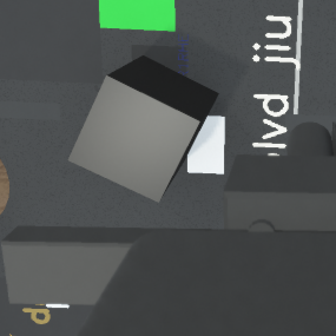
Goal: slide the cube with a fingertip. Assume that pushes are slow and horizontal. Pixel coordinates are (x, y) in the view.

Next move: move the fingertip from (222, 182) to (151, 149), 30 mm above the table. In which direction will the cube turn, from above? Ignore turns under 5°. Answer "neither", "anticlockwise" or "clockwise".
clockwise

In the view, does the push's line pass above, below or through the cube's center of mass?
Below it

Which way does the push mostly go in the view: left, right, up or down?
left
